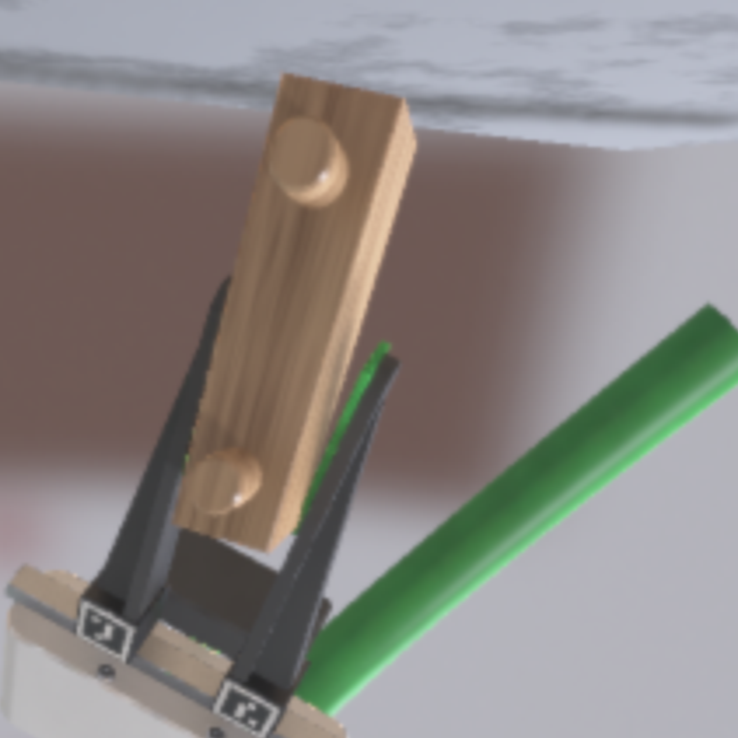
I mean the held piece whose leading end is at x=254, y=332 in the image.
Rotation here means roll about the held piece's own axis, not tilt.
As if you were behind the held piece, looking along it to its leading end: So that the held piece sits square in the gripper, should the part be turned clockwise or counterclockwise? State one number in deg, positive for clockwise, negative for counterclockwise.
-11
